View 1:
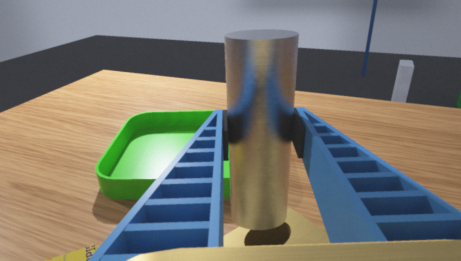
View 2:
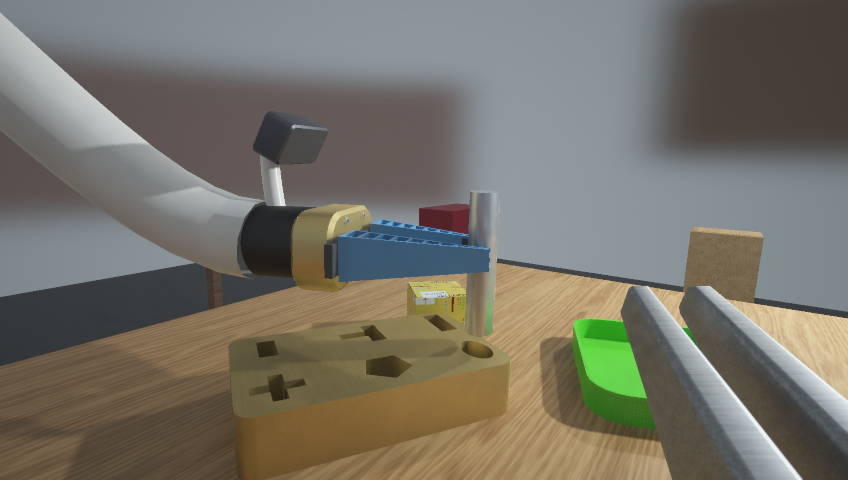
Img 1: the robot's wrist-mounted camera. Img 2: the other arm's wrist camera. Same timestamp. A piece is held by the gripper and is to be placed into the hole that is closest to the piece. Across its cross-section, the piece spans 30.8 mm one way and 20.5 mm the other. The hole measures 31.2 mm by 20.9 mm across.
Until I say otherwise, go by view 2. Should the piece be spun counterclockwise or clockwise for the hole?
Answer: Counterclockwise
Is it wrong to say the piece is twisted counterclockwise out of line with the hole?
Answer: Yes
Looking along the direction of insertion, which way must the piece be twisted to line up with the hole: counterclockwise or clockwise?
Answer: counterclockwise
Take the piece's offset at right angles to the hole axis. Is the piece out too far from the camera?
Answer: Yes
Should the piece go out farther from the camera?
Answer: No
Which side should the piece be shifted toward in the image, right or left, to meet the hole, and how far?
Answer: Left, 1.4 mm
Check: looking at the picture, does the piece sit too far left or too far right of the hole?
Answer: Too far right
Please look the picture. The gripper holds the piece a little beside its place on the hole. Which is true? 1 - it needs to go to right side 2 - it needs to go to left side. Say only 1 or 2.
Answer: 2
